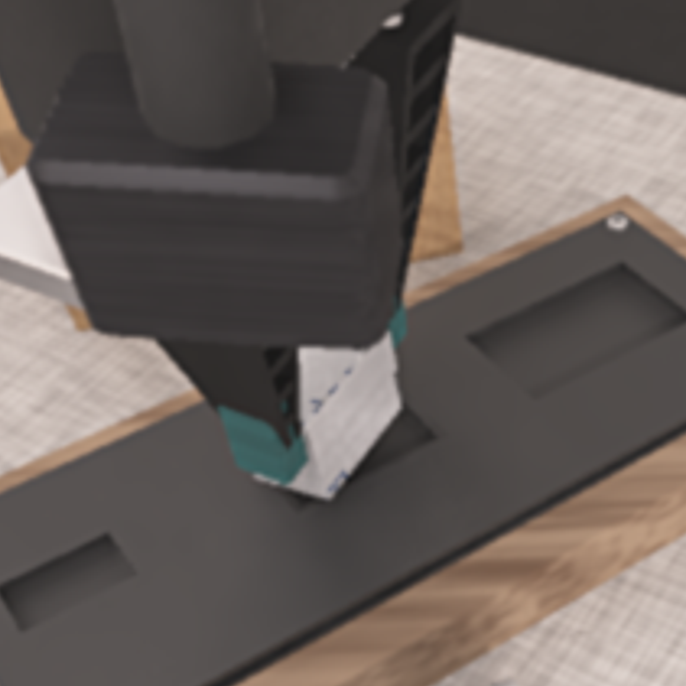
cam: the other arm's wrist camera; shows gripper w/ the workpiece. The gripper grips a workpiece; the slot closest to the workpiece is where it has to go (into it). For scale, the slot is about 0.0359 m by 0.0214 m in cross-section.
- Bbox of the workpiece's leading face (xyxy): [258, 387, 402, 498]
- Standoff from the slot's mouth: 3 mm
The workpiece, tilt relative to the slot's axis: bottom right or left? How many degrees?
Right, 2°
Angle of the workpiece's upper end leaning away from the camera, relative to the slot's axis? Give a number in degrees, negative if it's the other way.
2
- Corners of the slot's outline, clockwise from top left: (255, 450), (389, 385), (438, 434), (300, 504)
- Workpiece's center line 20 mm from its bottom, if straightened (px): (314, 369)
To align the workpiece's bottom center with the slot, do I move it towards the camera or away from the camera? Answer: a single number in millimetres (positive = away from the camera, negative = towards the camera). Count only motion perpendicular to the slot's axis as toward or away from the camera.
1
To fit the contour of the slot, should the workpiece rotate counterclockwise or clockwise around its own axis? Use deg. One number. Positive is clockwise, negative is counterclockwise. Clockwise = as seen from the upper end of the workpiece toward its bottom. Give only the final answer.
29
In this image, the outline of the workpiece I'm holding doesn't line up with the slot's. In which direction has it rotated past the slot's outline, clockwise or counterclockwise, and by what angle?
Counterclockwise, 29°.
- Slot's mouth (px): (346, 442)
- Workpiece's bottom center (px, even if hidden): (332, 440)
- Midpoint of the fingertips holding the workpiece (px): (326, 396)
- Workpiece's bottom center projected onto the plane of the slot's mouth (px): (334, 448)
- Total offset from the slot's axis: 3 mm
